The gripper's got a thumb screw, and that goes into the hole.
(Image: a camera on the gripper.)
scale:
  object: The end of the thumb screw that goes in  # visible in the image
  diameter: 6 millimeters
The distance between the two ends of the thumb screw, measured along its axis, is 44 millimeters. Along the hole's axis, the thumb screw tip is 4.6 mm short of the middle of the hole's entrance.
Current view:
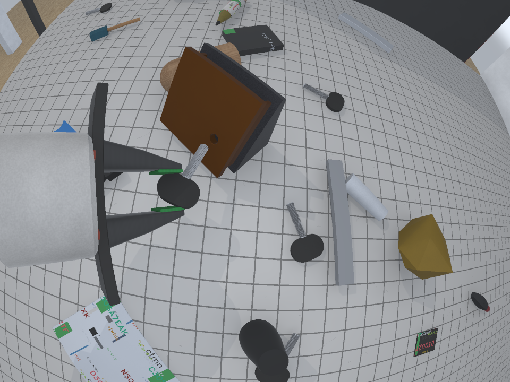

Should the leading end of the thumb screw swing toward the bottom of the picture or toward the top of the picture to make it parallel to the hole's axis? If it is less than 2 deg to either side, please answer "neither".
down

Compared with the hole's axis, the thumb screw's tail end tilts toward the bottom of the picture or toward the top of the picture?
down

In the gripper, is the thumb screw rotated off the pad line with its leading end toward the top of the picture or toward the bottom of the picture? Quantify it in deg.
up, 50.4 deg

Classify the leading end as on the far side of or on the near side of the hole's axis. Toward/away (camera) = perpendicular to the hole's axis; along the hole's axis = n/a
far side

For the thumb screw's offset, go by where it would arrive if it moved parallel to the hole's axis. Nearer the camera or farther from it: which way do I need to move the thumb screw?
Nearer the camera.
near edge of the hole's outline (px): (217, 137)
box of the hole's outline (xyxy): [209, 133, 217, 144]
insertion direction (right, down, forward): [0.51, -0.42, 0.75]
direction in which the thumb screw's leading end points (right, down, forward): [0.31, -0.80, 0.51]
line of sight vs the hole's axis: 43.6 deg
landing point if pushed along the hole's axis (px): (209, 144)
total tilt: 28.5 deg
